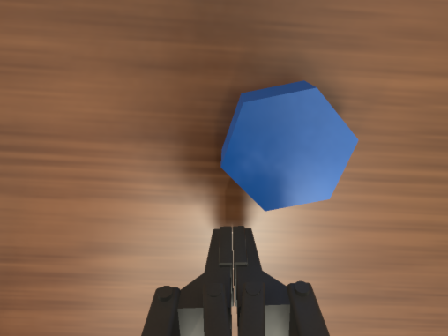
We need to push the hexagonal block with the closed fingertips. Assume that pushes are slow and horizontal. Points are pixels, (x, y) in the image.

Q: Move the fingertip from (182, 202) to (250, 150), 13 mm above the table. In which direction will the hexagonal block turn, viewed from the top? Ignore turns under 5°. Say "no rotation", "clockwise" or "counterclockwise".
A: clockwise

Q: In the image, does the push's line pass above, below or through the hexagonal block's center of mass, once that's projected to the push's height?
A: Above it

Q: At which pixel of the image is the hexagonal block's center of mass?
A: (284, 145)

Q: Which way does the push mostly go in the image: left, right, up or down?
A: right
